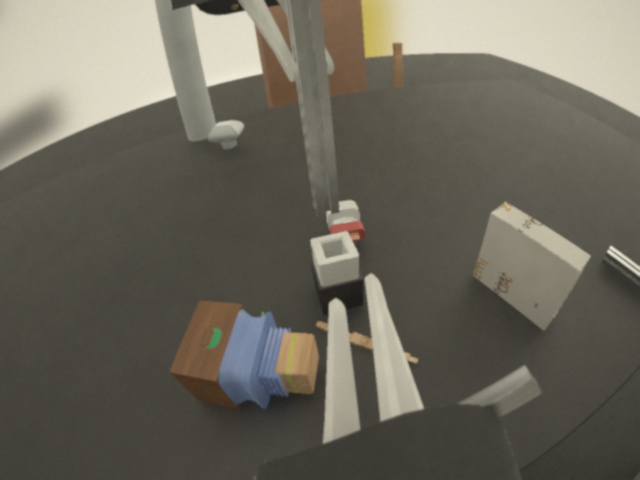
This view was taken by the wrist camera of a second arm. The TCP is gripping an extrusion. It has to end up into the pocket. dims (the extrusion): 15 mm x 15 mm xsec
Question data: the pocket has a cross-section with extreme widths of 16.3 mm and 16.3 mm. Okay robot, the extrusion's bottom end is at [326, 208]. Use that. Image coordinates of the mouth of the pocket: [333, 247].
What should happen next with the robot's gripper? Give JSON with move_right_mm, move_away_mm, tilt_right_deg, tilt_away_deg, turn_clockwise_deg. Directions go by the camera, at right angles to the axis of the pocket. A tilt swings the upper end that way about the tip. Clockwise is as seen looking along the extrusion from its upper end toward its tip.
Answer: {"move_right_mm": 2.5, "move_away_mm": -6.7, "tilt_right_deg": 0, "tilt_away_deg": 0, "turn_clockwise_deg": 1}
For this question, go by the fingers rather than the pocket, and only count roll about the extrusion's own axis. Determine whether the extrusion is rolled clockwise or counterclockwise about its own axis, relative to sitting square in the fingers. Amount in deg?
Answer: 12 degrees clockwise
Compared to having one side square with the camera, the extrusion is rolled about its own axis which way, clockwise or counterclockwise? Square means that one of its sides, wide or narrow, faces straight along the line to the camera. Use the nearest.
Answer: counterclockwise
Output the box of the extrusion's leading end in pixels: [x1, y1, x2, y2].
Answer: [313, 200, 339, 217]
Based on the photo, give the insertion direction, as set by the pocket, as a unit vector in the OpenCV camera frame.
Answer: [0.10, 0.75, 0.65]
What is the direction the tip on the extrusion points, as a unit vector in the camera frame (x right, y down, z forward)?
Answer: [0.10, 0.75, 0.65]
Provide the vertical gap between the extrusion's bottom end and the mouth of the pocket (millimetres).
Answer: 29.8
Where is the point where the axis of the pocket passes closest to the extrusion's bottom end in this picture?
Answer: [330, 214]
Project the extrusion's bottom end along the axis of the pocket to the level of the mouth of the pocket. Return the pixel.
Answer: [329, 241]
